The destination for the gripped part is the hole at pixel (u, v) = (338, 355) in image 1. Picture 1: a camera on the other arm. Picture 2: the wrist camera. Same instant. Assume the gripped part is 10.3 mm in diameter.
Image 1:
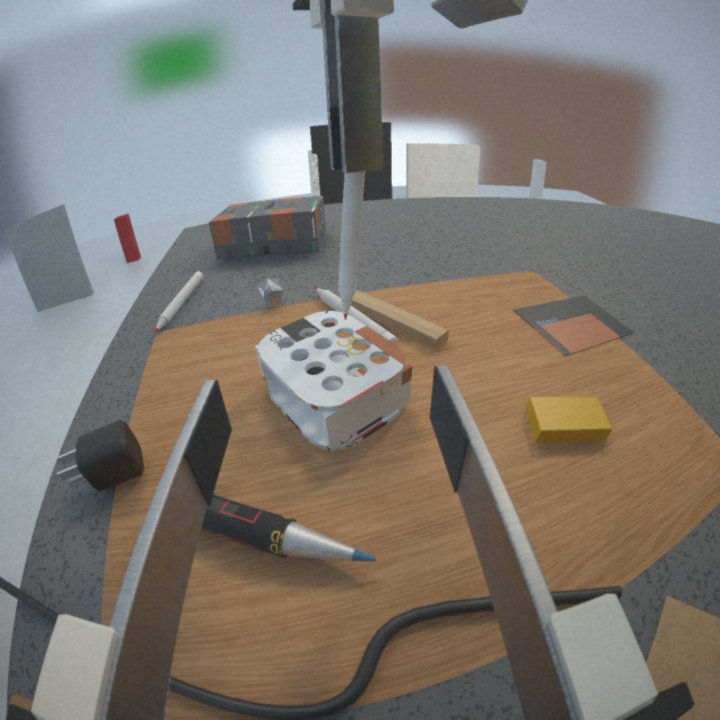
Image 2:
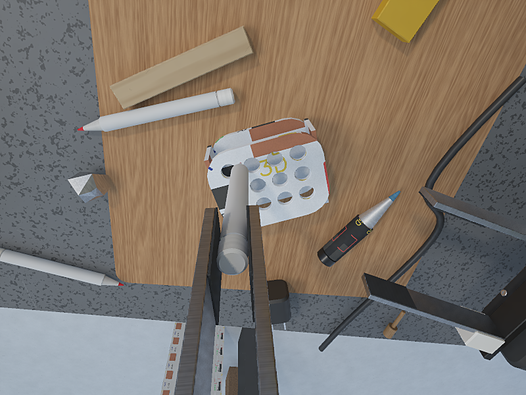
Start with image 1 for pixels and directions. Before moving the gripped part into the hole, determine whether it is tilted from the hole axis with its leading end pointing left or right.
Left
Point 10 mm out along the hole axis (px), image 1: [337, 340]
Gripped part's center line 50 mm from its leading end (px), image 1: [350, 239]
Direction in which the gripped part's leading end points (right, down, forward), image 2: [-0.04, -0.39, 0.92]
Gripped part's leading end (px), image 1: [345, 319]
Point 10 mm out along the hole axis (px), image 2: [282, 186]
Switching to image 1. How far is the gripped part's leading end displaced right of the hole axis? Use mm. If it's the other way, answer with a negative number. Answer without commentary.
5
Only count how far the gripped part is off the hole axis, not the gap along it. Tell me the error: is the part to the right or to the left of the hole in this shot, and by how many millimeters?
To the right, 5 millimeters
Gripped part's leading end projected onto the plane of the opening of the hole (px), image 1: [345, 325]
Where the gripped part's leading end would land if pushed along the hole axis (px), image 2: [240, 160]
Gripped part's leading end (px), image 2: [240, 163]
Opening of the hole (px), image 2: [280, 179]
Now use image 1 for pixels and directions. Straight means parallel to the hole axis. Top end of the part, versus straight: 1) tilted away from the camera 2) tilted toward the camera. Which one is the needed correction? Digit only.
2
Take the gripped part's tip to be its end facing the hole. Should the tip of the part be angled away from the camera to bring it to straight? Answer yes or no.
yes
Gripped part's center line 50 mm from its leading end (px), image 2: [238, 192]
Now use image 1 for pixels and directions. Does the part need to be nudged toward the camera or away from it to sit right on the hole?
Toward it
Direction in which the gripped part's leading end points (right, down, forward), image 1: [-0.07, 0.82, 0.56]
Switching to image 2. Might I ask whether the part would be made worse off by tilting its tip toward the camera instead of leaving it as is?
No
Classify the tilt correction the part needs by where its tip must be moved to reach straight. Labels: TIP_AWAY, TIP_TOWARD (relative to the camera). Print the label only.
TIP_TOWARD
